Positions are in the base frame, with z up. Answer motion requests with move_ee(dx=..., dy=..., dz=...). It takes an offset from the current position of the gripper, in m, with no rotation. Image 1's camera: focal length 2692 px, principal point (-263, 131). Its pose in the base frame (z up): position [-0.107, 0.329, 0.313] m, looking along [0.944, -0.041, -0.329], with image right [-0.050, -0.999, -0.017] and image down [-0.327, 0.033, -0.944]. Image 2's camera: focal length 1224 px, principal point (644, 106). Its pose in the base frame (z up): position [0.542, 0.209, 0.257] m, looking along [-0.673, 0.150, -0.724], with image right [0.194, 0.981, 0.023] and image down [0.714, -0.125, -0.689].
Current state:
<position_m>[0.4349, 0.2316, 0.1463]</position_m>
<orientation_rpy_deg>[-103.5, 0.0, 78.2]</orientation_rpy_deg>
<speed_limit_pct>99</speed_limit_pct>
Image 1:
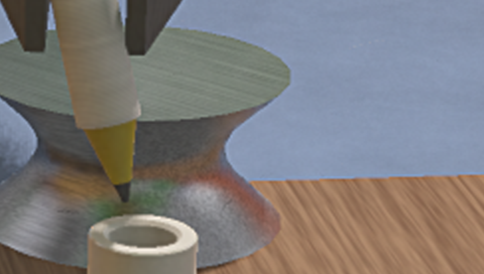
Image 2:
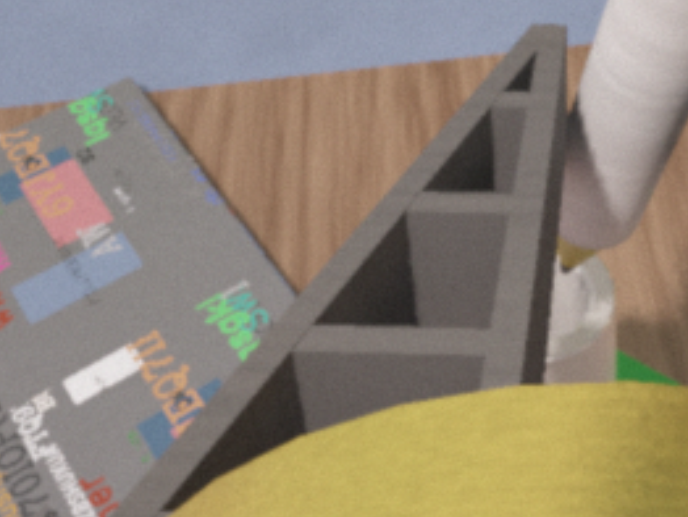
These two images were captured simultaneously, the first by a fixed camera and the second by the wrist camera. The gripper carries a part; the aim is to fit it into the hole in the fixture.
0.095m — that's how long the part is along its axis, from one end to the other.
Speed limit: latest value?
99%
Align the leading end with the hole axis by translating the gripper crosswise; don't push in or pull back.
move_ee(dx=-0.0010, dy=-0.0037, dz=0.0000)
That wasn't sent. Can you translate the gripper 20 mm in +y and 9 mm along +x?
move_ee(dx=0.0090, dy=0.0200, dz=0.0000)
